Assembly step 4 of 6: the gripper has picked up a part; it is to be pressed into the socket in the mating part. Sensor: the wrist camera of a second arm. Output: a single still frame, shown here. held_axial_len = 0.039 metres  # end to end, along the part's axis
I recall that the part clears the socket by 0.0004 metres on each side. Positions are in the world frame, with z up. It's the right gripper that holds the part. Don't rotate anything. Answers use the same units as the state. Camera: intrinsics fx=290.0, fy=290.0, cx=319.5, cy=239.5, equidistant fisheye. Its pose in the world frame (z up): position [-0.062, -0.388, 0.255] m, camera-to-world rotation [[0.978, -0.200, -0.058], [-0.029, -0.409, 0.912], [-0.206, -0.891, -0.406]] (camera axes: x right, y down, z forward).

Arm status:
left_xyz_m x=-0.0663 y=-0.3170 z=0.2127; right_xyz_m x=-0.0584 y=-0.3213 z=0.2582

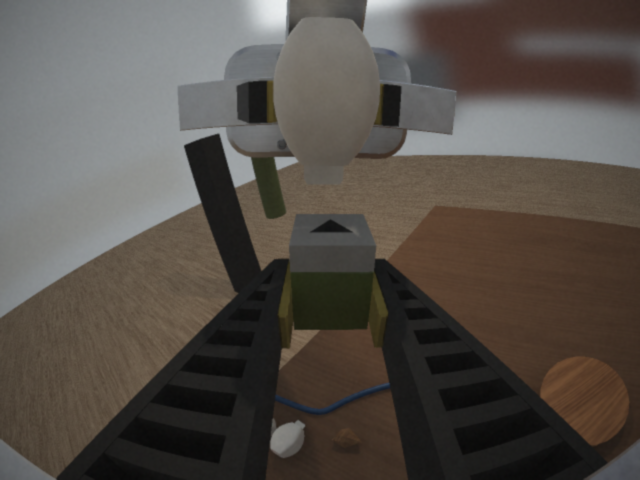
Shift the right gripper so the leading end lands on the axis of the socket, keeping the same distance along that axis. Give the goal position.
x=-0.0566 y=-0.3264 z=0.2578
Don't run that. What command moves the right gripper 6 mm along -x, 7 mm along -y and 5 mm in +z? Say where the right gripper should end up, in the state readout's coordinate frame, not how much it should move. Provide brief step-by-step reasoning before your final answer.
Now at x=-0.0584 y=-0.3213 z=0.2582
Move by x=-0.0060 y=-0.0070 z=0.0050
x: -0.0584 - 0.0060 = -0.0644
y: -0.3213 - 0.0070 = -0.3283
z: 0.2582 + 0.0050 = 0.2632
=> x=-0.0644 y=-0.3283 z=0.2632
